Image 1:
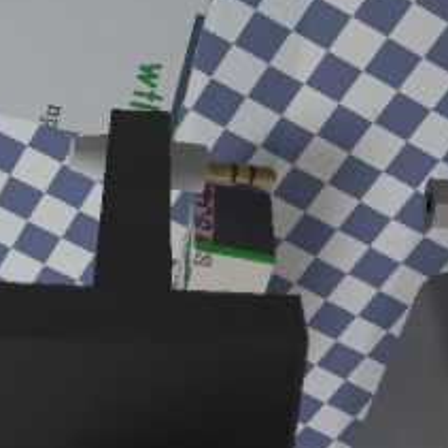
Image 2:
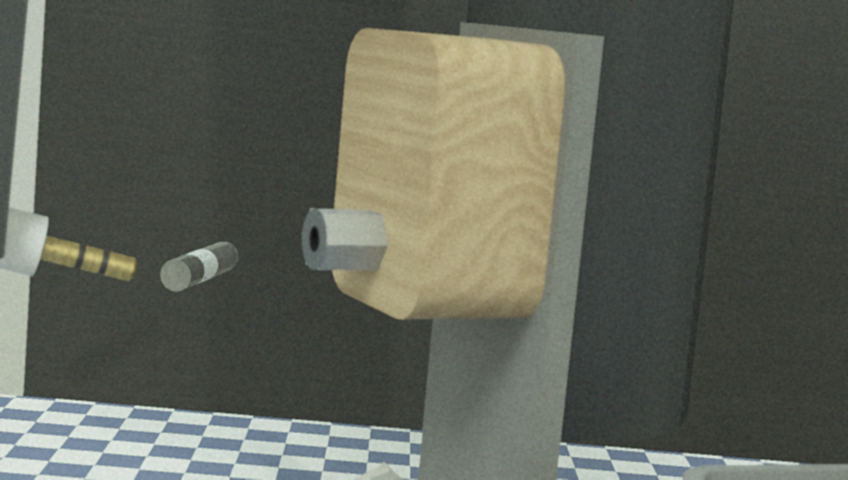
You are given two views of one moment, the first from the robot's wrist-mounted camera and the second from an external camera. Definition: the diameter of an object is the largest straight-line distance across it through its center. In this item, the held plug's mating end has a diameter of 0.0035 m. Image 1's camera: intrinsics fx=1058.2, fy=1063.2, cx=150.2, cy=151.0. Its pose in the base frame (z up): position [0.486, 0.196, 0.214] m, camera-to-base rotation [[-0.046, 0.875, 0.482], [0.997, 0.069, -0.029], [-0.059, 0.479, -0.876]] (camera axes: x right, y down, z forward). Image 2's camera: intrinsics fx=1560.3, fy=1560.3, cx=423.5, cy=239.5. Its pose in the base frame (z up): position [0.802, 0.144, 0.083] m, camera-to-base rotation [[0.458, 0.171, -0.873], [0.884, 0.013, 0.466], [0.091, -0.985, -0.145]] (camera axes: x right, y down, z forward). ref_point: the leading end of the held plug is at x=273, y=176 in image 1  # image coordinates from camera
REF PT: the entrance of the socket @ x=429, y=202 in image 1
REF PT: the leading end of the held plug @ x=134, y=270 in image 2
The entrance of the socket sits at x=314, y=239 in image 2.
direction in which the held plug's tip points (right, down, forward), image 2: [0.91, 0.25, 0.33]
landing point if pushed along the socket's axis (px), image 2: x=311, y=270
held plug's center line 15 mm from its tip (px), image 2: x=32, y=244
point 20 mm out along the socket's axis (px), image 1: x=319, y=194
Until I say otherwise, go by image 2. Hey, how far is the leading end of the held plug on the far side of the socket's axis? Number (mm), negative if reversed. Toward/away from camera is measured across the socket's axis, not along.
1.1
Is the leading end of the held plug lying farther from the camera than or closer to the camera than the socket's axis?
farther
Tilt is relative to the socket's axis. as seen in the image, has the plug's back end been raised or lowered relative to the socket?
it's been raised.
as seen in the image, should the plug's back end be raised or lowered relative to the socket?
it should be lowered.
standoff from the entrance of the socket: 28.1 mm
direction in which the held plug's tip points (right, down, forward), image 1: [0.96, 0.11, 0.24]
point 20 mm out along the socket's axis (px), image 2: x=190, y=237
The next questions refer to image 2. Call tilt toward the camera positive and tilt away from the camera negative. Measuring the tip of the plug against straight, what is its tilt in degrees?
+7.6°
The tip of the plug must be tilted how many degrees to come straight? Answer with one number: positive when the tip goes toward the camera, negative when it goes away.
-7.6°
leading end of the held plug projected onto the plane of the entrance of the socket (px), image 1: x=425, y=187
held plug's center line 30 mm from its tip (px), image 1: x=116, y=158
